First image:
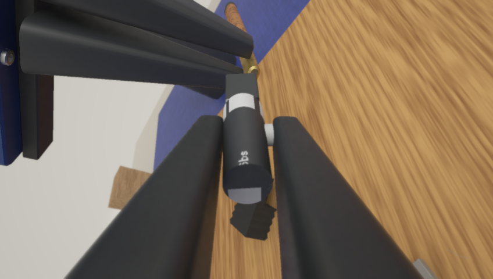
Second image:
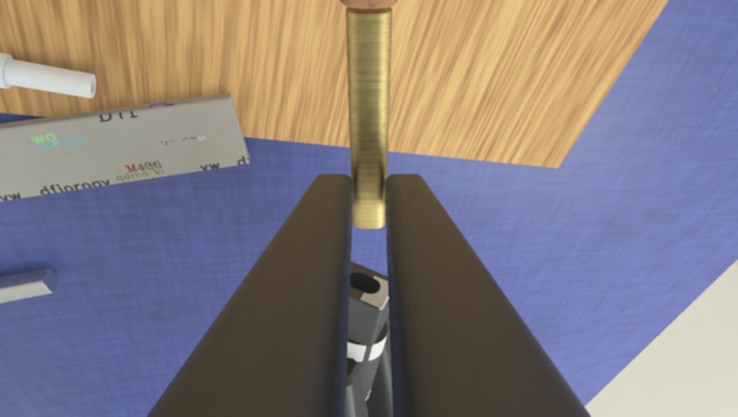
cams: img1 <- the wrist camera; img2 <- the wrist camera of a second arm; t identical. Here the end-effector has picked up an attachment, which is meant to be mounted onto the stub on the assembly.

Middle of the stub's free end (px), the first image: [253, 75]
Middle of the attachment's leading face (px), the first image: [241, 89]
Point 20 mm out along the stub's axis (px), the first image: [263, 104]
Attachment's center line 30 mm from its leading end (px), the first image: [246, 161]
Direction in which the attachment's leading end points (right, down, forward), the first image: [-0.05, -0.70, 0.71]
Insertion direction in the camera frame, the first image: [-0.13, -0.59, 0.80]
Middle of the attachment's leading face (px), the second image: [363, 282]
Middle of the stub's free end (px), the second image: [369, 224]
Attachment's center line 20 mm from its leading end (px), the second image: [350, 342]
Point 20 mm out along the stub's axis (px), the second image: [369, 291]
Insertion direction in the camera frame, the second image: [0.00, -0.78, -0.63]
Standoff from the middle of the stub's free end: 1.1 cm
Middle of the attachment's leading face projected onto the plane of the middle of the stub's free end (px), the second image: [363, 242]
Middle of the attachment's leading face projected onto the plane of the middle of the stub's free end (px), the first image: [237, 74]

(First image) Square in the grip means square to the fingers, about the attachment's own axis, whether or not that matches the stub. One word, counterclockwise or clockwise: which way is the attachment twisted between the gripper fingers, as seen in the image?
counterclockwise

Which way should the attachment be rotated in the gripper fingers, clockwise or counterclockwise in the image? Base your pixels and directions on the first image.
Clockwise

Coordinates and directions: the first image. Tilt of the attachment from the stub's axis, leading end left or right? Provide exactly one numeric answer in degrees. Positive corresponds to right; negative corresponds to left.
6.6

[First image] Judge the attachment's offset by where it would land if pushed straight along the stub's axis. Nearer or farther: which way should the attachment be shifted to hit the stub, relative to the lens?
Farther

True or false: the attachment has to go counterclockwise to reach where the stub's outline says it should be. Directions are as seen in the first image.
False.

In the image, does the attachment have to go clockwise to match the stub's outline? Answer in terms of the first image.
Yes.

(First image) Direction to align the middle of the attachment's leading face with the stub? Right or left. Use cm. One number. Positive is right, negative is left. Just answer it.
0.5

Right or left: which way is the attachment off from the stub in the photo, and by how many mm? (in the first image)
Left, 5 mm

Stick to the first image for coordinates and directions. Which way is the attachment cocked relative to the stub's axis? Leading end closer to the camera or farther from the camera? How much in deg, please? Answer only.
Closer, 6.4 degrees

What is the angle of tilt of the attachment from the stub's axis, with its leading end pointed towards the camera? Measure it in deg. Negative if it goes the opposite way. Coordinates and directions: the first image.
6.4
